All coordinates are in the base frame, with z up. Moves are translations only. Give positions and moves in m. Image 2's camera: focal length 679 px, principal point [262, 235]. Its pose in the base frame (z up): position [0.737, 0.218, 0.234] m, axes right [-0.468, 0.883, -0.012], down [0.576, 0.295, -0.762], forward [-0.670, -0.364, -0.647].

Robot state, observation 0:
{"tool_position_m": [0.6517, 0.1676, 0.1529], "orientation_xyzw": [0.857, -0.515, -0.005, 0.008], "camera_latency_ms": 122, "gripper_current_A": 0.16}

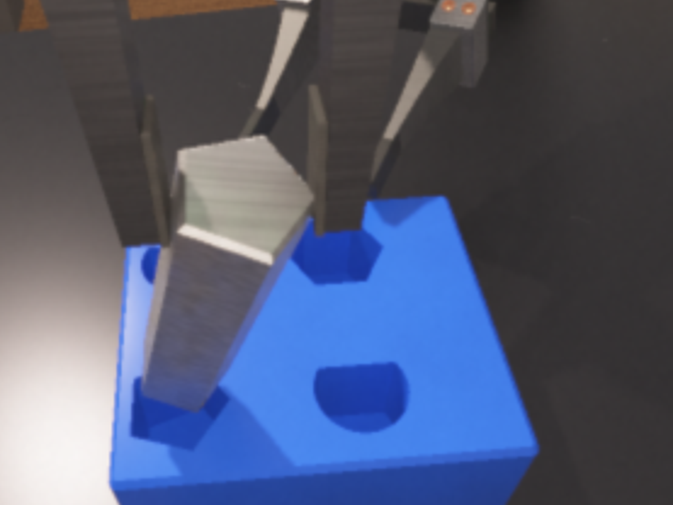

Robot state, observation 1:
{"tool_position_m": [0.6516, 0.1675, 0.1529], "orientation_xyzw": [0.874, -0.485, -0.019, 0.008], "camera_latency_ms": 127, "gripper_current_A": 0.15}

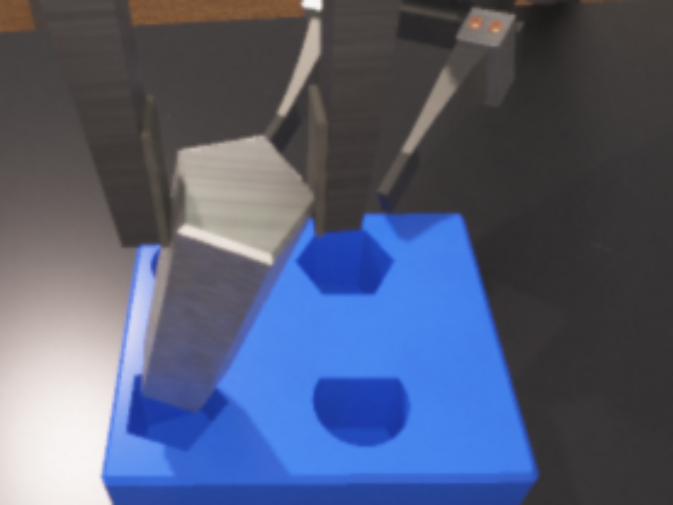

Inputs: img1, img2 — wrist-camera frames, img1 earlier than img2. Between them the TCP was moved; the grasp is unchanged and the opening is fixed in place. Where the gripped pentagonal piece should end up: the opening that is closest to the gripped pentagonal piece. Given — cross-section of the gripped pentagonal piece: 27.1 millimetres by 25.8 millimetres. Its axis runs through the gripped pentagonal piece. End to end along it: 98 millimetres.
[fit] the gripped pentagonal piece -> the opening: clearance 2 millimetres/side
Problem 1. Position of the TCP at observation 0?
[0.6517, 0.1676, 0.1529]
